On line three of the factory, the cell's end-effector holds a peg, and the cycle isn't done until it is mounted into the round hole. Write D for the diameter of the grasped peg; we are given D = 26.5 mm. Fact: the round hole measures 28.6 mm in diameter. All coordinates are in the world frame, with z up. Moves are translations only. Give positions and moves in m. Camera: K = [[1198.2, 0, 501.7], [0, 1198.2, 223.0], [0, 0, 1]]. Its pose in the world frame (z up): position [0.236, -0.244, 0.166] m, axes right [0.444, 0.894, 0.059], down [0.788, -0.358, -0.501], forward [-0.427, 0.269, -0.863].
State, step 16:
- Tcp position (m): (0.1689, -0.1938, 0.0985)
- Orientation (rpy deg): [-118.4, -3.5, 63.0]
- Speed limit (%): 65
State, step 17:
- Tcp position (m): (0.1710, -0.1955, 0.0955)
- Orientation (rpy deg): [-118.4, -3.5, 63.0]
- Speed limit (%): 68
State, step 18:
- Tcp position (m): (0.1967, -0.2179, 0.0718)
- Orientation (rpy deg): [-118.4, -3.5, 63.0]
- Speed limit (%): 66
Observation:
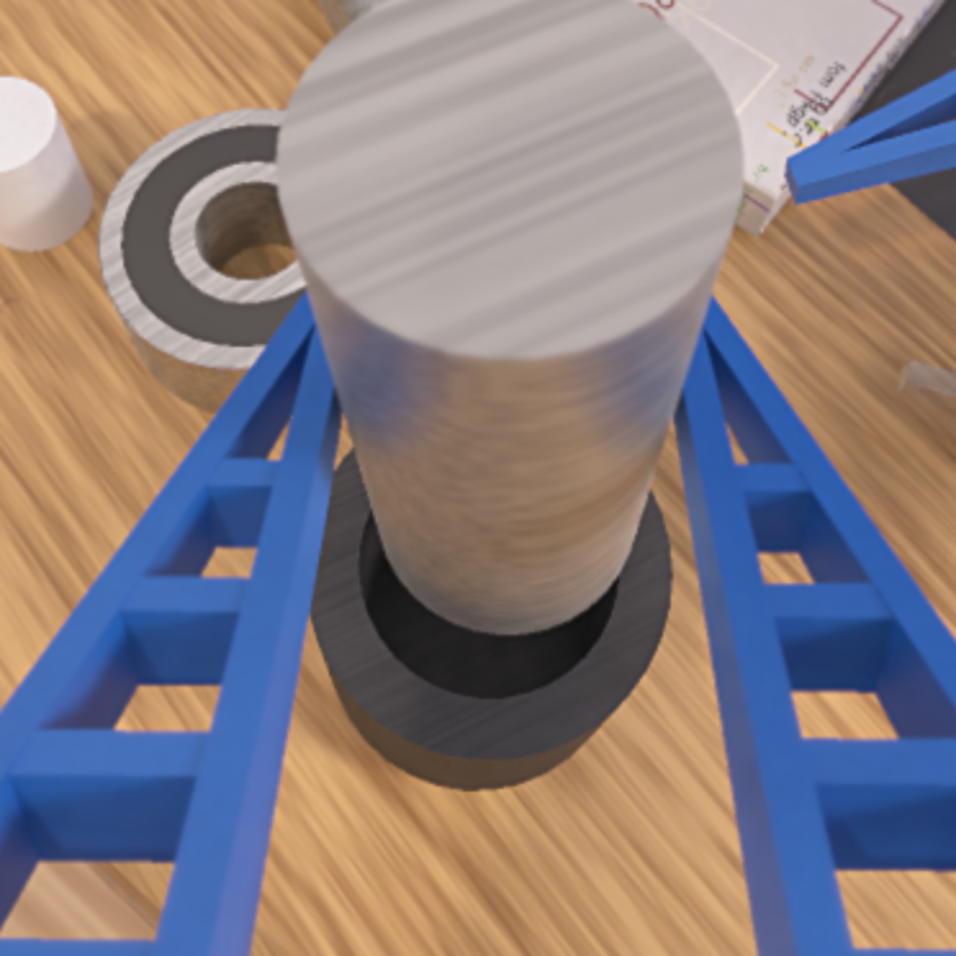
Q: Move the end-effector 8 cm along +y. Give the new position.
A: (0.1967, -0.1379, 0.0718)
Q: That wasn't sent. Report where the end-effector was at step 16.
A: (0.1689, -0.1938, 0.0985)
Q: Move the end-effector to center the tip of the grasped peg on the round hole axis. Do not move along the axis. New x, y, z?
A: (0.1987, -0.2202, 0.0718)
